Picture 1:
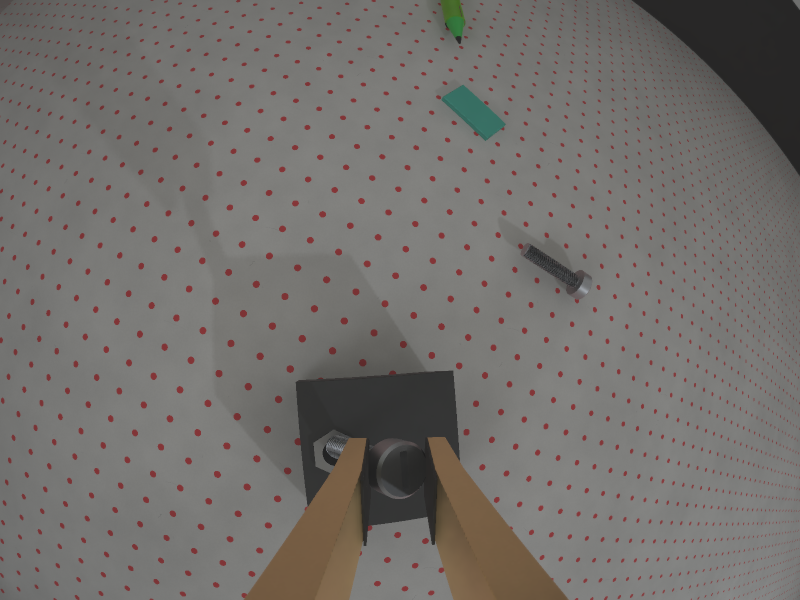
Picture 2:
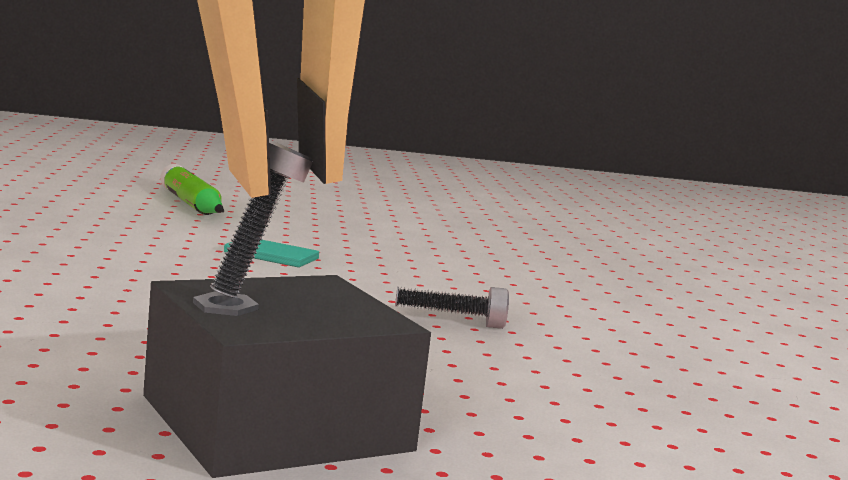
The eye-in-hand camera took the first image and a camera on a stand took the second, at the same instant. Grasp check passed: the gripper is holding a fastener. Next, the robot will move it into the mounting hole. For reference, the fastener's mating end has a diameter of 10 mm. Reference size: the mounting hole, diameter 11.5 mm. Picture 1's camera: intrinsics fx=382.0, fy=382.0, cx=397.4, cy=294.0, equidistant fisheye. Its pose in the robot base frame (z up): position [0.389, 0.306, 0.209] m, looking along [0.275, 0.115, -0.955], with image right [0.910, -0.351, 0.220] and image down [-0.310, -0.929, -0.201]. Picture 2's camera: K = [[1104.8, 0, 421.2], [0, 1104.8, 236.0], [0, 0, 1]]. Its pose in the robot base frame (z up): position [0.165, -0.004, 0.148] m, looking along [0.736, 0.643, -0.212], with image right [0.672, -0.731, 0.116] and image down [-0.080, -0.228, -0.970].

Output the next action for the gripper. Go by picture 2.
Tilt the fastener's rear end 18.8° left and 7.4° towards the camera, pivoting on its tip. Move the fastener 1 mm right and 3 mm towards the camera. Then push it straight in.
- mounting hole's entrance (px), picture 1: (335,453)
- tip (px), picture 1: (336,446)
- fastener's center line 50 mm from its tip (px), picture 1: (401,469)
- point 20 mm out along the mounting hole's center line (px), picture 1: (339,463)
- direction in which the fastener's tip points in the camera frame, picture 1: [-0.54, 0.19, 0.82]
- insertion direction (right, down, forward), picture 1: [-0.22, 0.20, 0.95]
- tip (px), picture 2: (223,292)
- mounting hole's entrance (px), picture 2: (226,300)
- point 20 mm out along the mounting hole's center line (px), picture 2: (230,241)
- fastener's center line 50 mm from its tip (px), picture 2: (285,153)
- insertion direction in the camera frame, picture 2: [-0.12, 0.97, 0.21]
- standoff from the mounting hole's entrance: 2 mm
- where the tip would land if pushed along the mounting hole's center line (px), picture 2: (222,297)
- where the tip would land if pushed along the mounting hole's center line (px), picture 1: (335,445)
